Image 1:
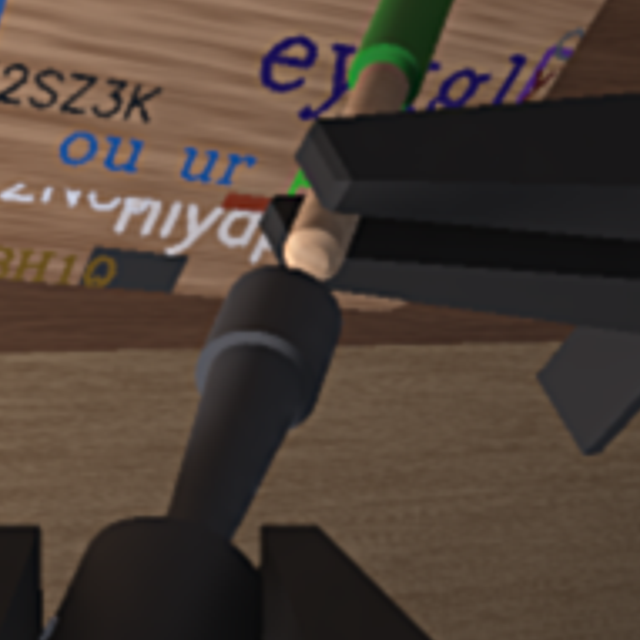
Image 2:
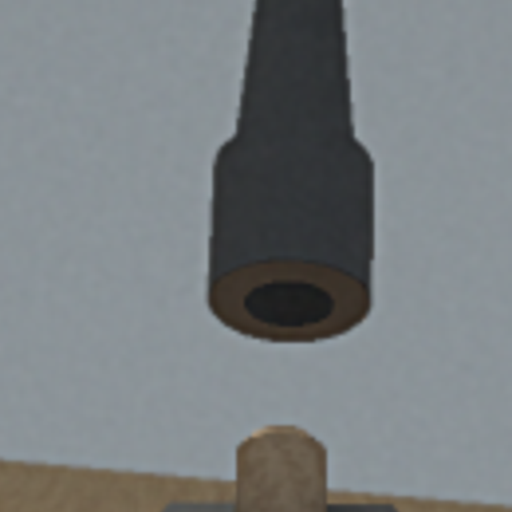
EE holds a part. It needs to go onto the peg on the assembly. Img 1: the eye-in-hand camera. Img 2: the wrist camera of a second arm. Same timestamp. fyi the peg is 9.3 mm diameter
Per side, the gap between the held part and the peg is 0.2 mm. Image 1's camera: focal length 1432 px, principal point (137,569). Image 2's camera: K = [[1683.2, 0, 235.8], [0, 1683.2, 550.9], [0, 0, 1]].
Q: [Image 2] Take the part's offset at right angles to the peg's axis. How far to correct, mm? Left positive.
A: 0.7 mm
